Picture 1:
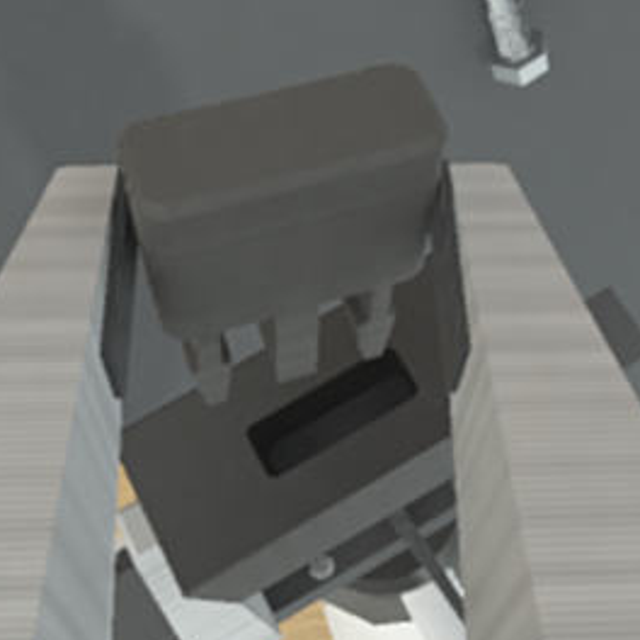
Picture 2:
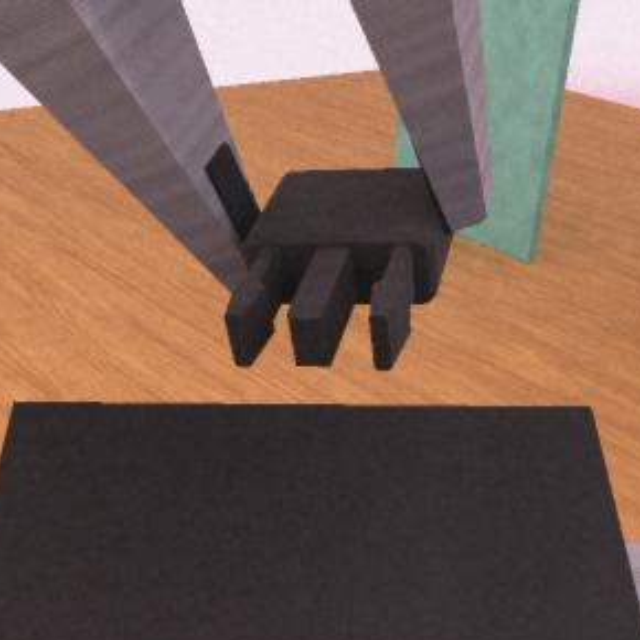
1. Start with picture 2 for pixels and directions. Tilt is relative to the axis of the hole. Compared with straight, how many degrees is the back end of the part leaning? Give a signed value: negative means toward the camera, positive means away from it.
+7°
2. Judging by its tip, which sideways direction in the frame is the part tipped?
Left
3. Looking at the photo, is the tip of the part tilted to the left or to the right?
To the left.
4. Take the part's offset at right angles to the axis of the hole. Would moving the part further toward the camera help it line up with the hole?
Yes
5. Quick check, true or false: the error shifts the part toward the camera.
False
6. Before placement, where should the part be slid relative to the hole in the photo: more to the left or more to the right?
It should be slid more to the right.
